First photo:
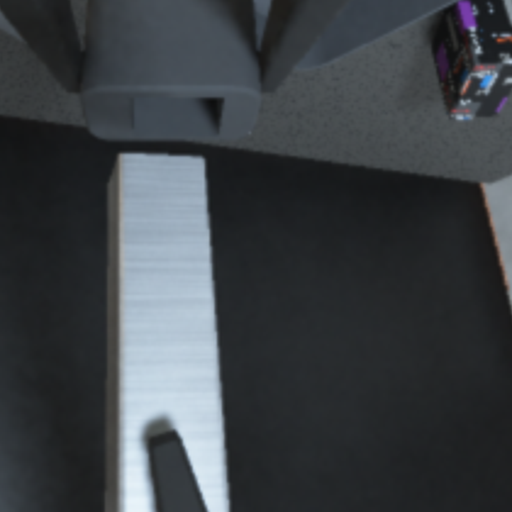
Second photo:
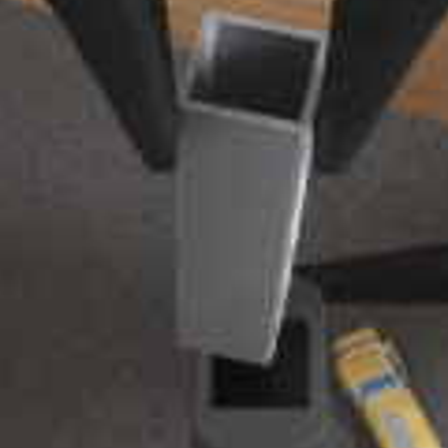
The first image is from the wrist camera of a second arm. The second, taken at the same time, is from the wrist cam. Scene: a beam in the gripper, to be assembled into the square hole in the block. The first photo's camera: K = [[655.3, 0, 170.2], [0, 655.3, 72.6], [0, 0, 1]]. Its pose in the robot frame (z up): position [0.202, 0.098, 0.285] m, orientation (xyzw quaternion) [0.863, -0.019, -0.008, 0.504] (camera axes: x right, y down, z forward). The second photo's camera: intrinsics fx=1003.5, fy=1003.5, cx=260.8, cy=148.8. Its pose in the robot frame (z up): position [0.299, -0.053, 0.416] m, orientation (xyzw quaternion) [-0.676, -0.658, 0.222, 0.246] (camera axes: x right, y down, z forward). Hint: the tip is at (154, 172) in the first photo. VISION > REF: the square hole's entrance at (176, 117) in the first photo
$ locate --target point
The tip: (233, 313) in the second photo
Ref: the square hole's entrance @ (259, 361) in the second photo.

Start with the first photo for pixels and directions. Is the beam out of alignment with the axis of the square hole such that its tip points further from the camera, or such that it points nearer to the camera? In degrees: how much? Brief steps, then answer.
If it were straight, the beam would be seen about 69° from end-on
It's seen about 67° from end-on
Its tail end leans 69 - 67 = 2° nearer to the camera, so its tip points further from the camera
=> Further, 2 degrees
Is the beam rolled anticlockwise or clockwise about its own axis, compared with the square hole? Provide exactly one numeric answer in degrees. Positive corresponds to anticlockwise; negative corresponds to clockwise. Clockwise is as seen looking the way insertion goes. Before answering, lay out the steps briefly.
Across its tip, its midline runs from (113, 170) to (195, 174)
Matched to the square hole, that would run from (113, 174) to (196, 171)
So it's rolled about 12° clockwise
=> -12
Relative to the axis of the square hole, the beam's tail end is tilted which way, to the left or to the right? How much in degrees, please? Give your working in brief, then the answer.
Tip at (154, 172)
50 mm back along its center line: (161, 404)
If it were straight, that would be at (151, 405)
The difference has a component of 9.7 px to the right
At about 4.96 px/mm, that's 9.7 / 4.96 = 2.0 mm
Its tail end leans asin(2.0 / 50) = 2° that way, so its tip points to the left
=> Right, 2 degrees
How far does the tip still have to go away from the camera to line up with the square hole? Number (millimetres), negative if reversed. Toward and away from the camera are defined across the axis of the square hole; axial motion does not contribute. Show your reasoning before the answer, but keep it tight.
The first photo: tip at (154, 172), square hole at (176, 117)
The second photo: tip at (233, 313), square hole at (259, 361)
Let g be the gap along the axis, d the offset away from the first photo's camera, and s the offset to the right in the first photo
s ≈ -5.1 mm
In the first photo it looks 13.1 mm out along the axis: 0.9 g + 0.43 d + 0.01 s = 13.1
In the second photo it looks -6.0 mm across the axis (right is positive): -1.0 d + 0.03 s = -6.0
Solving: g = 11.8 mm, d = 5.8 mm
=> -5.8
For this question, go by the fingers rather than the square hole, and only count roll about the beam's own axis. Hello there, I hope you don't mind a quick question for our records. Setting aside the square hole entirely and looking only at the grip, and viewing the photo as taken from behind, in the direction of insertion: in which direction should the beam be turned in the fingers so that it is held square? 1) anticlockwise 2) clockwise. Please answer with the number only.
1
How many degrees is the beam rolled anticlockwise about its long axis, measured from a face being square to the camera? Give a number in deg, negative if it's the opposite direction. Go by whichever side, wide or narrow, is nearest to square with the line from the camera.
-11
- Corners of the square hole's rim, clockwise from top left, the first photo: (128, 97), (224, 97), (218, 136), (133, 136)
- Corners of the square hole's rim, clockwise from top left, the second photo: (211, 316), (308, 318), (310, 409), (207, 408)
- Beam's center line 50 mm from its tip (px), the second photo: (245, 177)
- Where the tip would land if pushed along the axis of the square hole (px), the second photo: (233, 340)
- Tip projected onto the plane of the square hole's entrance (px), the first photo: (155, 127)
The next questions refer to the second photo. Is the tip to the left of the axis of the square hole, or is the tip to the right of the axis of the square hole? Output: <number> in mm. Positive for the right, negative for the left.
-5.8
